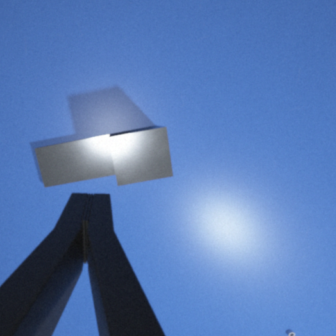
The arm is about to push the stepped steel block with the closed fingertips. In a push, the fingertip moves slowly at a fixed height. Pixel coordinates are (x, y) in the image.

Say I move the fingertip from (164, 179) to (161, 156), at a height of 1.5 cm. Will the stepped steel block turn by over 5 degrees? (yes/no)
yes
